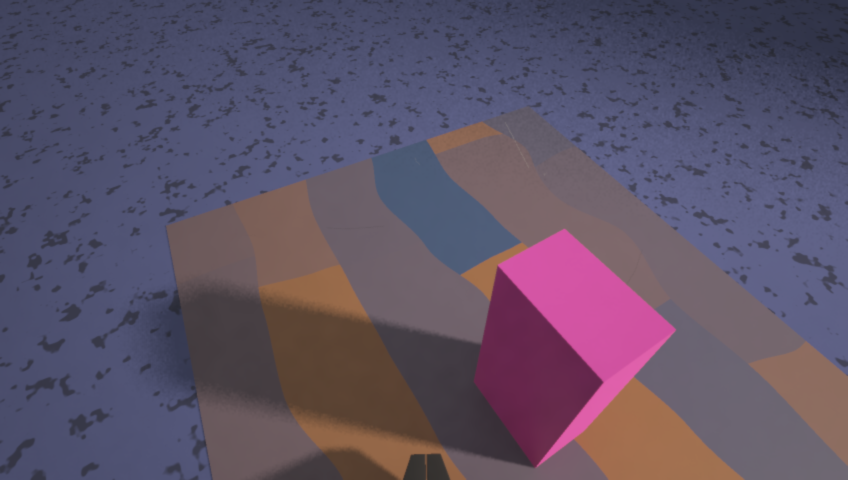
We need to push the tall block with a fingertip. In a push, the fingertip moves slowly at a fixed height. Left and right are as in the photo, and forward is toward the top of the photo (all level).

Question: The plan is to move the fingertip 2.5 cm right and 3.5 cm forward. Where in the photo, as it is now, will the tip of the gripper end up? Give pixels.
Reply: (500, 356)

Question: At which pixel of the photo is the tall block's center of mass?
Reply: (548, 362)

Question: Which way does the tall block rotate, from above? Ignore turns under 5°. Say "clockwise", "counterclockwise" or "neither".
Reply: clockwise
